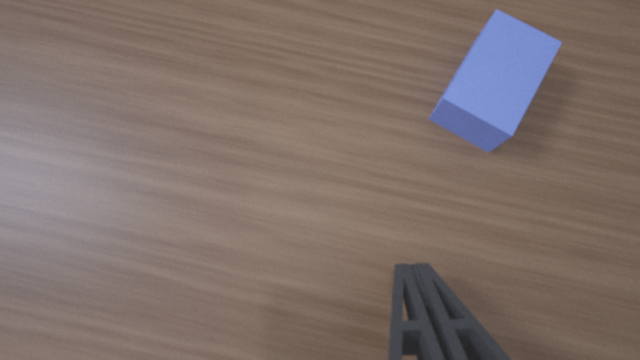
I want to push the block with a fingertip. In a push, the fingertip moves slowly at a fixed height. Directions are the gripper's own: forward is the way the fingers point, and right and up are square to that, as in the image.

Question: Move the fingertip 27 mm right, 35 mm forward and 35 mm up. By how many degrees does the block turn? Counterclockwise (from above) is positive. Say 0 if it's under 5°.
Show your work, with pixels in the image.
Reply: The push goes from (410, 268) to (479, 113).
In the image, it goes mostly up.
The center of mass is at (492, 82). Projected to the push's height, it's at (497, 76).
The push's line passes through the center of mass.
Pushing up, through the center of mass, slides it with almost no turn.
Answer: 0

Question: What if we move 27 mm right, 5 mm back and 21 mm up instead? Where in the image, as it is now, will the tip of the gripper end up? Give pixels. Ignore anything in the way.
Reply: (528, 222)

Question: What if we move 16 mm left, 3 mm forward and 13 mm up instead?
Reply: (357, 229)

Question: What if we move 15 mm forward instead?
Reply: (400, 236)

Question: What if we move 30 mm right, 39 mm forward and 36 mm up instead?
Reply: (482, 107)
